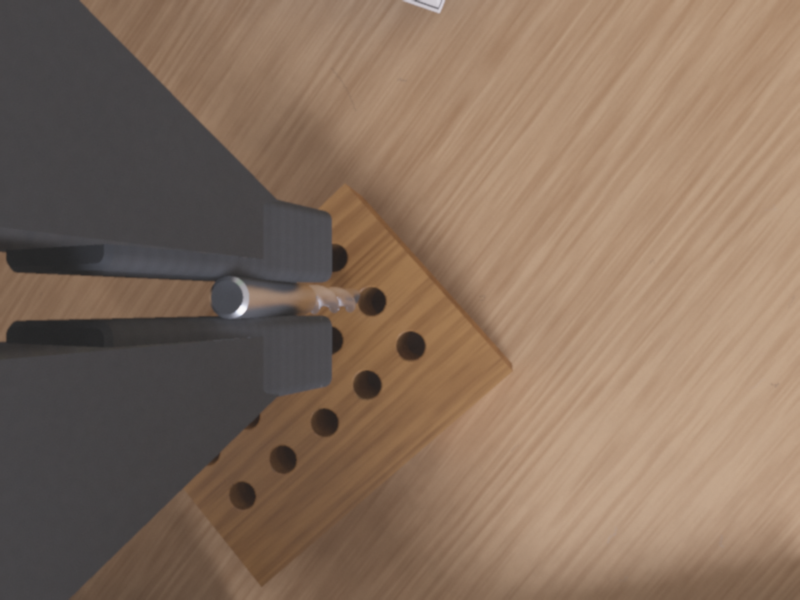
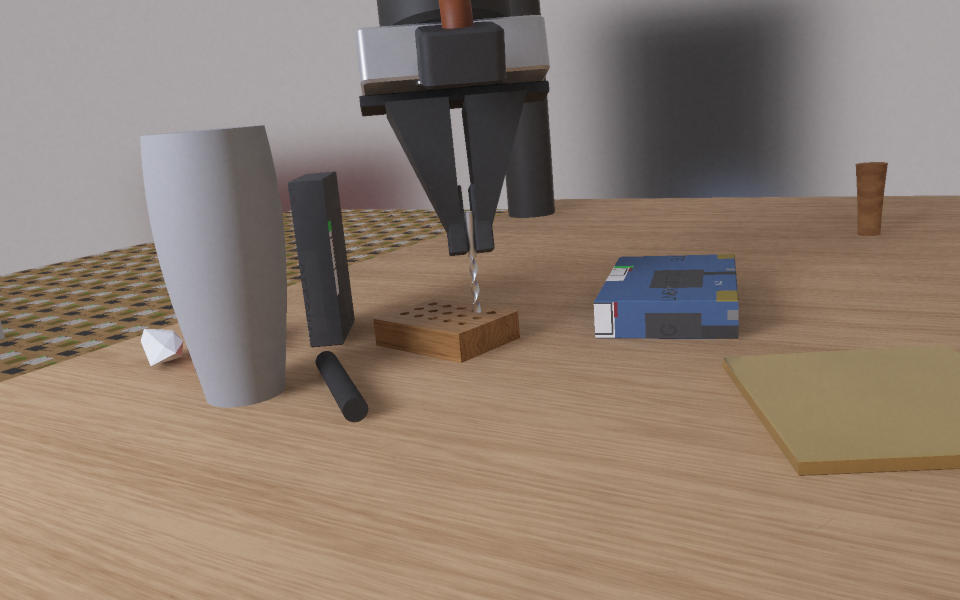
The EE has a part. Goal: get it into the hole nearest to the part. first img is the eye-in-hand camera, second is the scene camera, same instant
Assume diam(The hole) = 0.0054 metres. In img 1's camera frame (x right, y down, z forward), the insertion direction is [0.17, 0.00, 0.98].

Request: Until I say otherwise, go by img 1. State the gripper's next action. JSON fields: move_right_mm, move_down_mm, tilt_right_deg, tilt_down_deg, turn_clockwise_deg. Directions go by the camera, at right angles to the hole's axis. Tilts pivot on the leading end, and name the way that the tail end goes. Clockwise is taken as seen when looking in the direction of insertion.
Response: {"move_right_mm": 3.0, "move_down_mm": 0.2, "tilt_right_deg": 0, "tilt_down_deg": 0, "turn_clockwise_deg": 0}
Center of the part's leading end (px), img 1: [352, 300]
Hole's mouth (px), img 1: [371, 301]
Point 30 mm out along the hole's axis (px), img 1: [325, 300]
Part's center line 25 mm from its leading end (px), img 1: [310, 299]
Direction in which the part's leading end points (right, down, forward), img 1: [0.17, 0.00, 0.98]
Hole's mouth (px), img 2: [477, 317]
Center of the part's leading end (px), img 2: [477, 312]
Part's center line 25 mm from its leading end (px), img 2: [473, 264]
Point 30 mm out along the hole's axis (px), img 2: [473, 260]
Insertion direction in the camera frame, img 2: [0.08, 0.97, 0.25]
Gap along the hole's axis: 2.2 mm
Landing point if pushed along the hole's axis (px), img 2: [477, 316]
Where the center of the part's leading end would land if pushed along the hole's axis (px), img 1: [355, 300]
